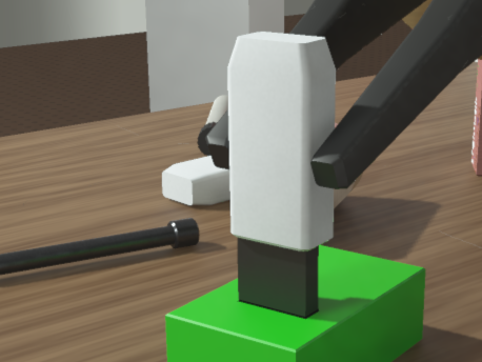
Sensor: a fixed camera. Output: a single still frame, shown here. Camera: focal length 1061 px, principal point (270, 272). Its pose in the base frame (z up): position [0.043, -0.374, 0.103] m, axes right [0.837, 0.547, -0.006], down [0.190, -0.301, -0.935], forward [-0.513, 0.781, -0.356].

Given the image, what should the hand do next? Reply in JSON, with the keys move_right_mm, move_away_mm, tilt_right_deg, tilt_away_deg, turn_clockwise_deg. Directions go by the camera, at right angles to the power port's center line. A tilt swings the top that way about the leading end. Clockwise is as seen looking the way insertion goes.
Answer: {"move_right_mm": 0.0, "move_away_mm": -0.1, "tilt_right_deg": 0, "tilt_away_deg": 0, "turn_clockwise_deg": 0}
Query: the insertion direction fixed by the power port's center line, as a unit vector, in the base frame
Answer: [0.00, 0.00, -1.00]
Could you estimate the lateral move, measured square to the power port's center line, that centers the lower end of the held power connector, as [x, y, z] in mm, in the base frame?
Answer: [0.1, -0.1, 0.0]
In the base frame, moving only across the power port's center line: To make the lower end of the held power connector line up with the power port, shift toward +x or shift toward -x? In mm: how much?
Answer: +x, 0.1 mm
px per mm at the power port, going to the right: 4.8
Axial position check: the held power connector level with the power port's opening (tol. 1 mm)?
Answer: yes
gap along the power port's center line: 0.2 mm
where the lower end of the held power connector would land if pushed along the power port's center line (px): (281, 303)
